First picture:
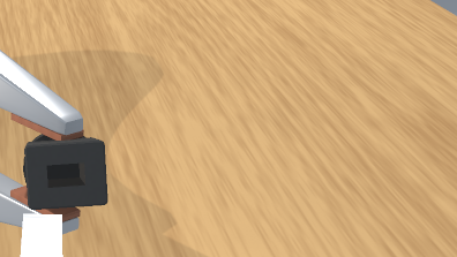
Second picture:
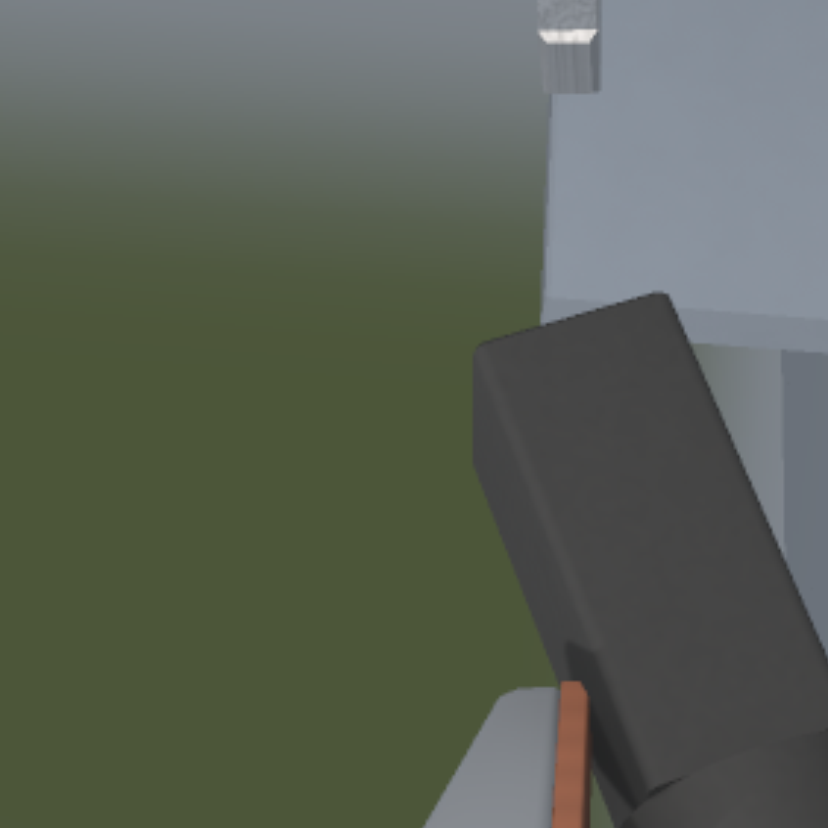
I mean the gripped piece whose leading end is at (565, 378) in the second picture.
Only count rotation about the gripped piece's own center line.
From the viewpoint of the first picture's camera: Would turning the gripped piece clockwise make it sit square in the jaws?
Yes
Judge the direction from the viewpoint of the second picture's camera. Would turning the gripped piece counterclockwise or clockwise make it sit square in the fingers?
Counterclockwise
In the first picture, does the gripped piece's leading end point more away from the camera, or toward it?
Toward
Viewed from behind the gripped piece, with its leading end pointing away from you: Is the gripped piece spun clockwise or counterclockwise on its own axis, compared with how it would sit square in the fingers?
Clockwise
